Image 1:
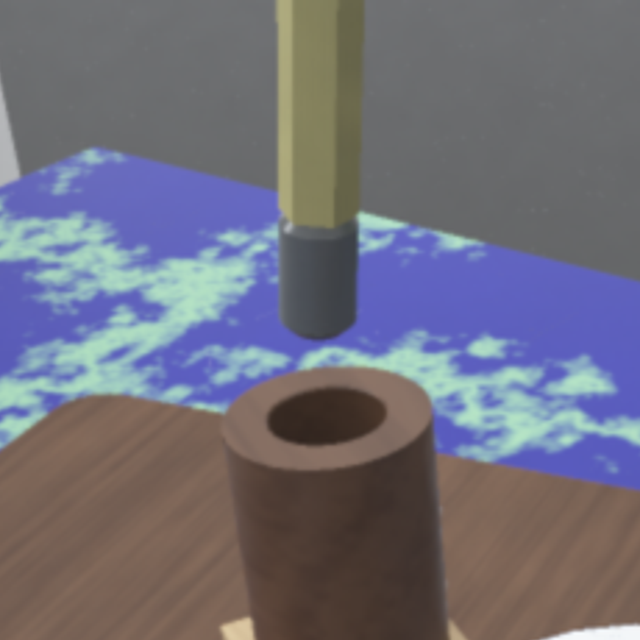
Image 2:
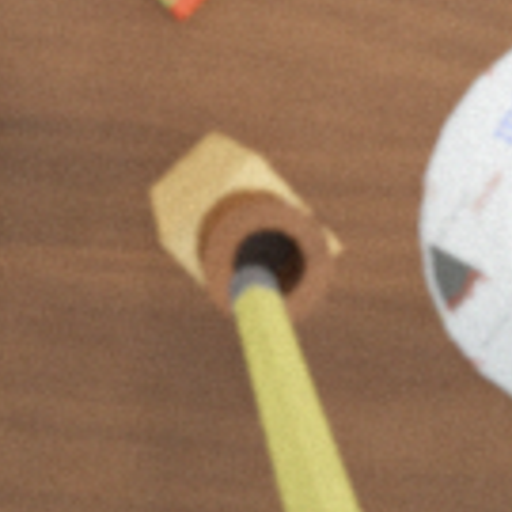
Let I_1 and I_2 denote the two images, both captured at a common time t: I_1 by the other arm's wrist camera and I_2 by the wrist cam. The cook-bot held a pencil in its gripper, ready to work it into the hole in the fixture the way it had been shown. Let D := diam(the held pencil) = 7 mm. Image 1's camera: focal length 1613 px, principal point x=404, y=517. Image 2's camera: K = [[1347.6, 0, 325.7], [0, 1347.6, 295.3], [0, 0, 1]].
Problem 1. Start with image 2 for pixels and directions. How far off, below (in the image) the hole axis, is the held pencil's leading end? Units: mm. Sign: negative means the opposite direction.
+1.8
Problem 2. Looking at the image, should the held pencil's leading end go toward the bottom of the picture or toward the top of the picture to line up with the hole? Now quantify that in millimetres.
1.8 mm up
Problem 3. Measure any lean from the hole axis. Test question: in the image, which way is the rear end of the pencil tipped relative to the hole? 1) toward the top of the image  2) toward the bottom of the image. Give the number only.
2
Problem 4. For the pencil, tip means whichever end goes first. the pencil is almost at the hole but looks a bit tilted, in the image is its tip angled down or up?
its tip is angled up.
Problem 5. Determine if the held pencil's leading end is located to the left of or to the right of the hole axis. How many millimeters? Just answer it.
3.8 mm left
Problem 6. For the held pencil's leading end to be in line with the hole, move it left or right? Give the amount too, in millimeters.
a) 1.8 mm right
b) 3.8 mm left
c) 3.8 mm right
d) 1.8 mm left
c
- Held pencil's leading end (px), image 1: x=317, y=326
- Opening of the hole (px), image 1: x=326, y=414
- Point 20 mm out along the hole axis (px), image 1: x=304, y=219
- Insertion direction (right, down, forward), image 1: [0.08, 0.84, 0.54]
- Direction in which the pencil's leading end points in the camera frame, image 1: [-0.04, 0.81, 0.58]
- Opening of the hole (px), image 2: x=268, y=265
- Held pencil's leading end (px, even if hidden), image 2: x=251, y=287
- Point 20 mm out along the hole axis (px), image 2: x=283, y=283
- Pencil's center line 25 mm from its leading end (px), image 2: x=267, y=339
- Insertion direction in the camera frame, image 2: [-0.14, -0.15, 0.98]
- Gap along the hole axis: 11.4 mm
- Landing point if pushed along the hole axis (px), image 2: x=245, y=277
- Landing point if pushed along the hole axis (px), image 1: x=330, y=435
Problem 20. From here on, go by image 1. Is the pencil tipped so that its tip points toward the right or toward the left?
Its tip points toward the left.
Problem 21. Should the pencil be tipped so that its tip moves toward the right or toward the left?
Its tip should move toward the right.
